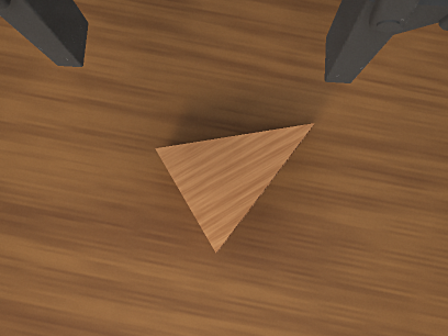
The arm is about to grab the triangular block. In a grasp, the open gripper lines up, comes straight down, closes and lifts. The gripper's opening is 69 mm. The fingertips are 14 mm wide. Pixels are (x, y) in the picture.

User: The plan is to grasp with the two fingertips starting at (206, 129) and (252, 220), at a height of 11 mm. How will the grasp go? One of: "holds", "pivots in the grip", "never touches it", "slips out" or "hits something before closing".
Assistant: holds
